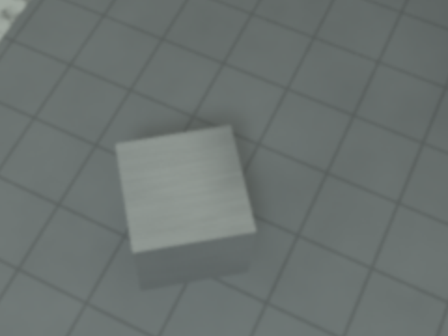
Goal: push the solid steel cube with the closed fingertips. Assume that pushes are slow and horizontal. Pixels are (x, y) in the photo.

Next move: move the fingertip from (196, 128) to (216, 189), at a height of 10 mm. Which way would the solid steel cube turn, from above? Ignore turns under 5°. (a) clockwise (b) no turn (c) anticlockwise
a
